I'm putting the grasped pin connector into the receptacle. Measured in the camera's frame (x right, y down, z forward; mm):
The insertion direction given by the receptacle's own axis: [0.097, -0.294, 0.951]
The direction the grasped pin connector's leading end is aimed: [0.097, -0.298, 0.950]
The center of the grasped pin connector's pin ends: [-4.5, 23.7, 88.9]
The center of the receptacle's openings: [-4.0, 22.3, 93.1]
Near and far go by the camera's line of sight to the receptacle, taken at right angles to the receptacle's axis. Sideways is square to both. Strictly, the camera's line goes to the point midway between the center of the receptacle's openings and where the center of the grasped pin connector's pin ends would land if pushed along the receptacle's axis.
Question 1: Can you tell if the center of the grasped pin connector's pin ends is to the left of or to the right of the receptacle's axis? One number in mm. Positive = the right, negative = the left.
-0.1

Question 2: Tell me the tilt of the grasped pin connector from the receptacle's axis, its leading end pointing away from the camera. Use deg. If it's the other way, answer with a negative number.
-0.2

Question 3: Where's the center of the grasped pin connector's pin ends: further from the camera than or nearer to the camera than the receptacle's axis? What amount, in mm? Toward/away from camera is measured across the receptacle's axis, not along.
0.0 mm
